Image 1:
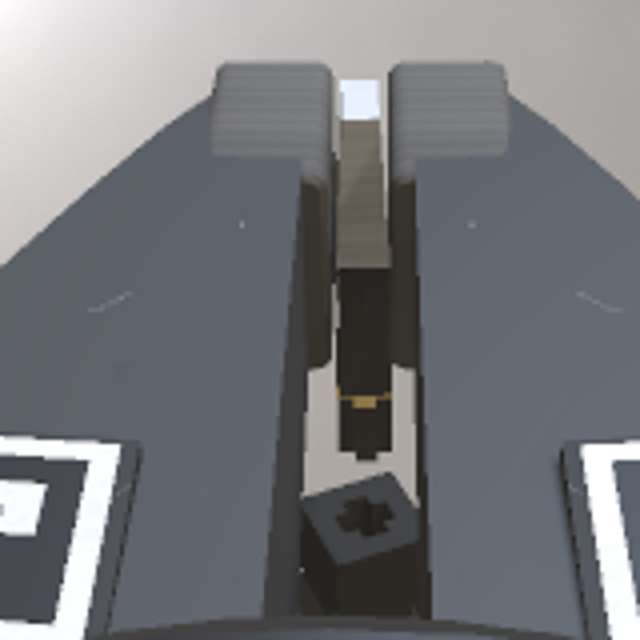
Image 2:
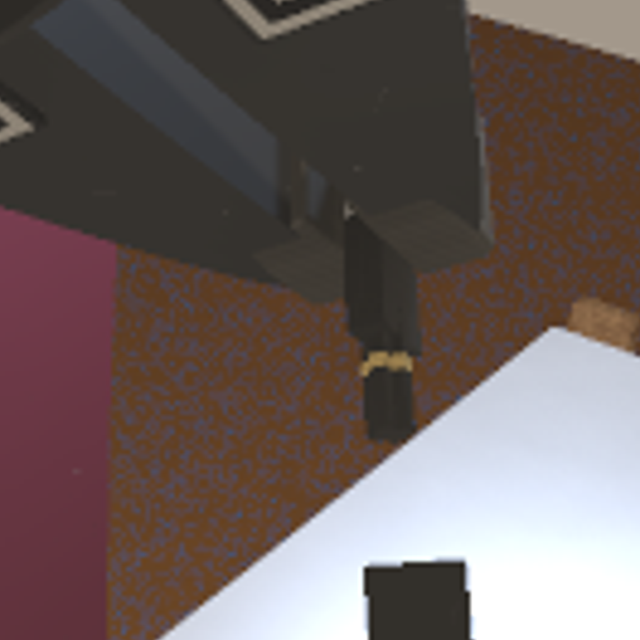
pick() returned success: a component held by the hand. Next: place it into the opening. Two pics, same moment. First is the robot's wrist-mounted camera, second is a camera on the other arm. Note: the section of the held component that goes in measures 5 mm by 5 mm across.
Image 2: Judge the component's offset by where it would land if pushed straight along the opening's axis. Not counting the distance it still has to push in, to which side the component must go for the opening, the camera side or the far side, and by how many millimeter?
To the far side, 4 mm.
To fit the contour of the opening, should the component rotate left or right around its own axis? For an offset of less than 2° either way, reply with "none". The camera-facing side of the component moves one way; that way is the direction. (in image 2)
Right
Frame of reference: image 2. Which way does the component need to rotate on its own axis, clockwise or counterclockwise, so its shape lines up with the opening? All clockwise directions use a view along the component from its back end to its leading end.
Counterclockwise
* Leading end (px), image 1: [365, 445]
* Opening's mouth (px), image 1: [365, 517]
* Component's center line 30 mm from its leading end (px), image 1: [361, 185]
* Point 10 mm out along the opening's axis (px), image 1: [363, 448]
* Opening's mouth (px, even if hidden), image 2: [416, 576]
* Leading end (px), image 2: [391, 435]
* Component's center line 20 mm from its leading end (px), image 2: [381, 268]
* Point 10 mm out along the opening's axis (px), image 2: [409, 486]
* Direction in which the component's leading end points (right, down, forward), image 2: [0.12, 0.85, -0.52]
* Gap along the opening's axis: 14 mm
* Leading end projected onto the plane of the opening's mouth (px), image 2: [400, 566]
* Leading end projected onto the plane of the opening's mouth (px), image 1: [367, 546]
